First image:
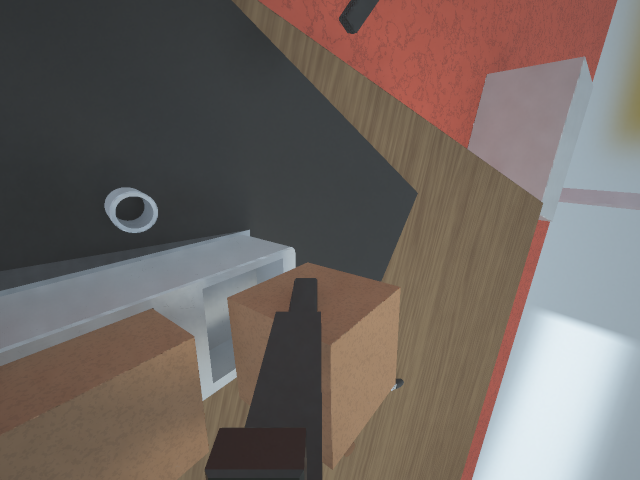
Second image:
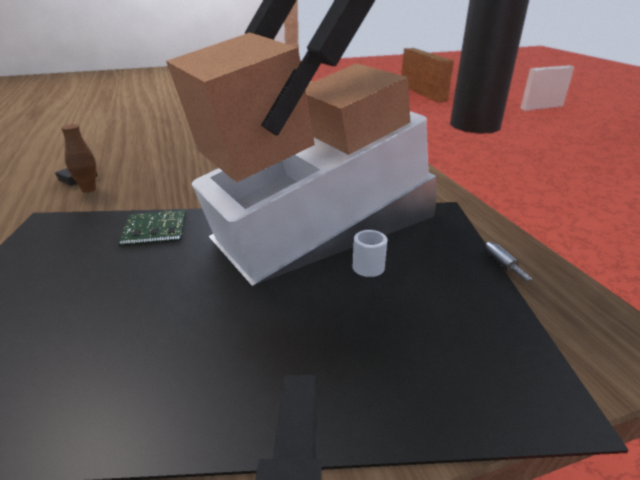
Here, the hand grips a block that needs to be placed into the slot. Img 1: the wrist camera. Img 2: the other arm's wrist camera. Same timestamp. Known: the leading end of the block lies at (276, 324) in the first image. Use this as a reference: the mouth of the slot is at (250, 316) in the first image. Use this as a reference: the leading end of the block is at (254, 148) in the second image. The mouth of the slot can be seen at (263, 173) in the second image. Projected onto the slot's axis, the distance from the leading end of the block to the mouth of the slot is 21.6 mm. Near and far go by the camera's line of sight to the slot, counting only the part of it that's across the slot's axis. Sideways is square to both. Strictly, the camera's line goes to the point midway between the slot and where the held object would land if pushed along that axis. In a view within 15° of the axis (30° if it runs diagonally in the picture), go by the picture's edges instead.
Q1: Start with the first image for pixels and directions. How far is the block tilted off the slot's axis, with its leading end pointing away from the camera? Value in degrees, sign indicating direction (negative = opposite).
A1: 2
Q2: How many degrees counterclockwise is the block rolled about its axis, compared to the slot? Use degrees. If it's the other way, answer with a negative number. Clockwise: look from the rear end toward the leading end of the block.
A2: 1
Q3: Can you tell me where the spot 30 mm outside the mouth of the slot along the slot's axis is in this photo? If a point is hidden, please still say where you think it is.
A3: (285, 333)
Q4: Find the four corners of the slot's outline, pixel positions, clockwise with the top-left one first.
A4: (202, 289), (282, 258), (285, 335), (213, 383)
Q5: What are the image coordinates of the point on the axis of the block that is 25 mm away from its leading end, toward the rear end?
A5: (307, 339)
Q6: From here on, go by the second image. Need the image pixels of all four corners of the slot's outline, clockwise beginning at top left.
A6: (209, 177), (277, 144), (320, 169), (245, 209)
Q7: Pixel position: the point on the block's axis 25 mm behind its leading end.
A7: (245, 114)
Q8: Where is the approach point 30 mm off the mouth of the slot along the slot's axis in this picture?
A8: (251, 136)
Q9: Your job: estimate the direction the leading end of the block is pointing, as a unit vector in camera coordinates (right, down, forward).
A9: [0.14, 0.76, 0.64]
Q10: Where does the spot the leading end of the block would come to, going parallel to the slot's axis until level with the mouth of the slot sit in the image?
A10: (263, 175)
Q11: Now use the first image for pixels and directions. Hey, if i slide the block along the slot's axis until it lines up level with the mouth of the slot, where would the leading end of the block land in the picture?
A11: (251, 312)
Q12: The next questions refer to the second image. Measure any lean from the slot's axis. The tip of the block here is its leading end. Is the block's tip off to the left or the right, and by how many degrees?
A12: The left, 2°
